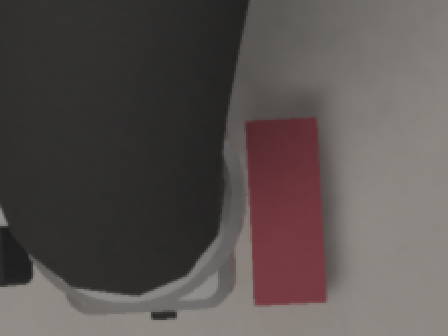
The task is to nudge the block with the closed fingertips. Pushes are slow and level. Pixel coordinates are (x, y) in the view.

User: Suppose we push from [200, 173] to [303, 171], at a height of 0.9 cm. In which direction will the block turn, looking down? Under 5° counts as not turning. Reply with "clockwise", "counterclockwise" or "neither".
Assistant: clockwise
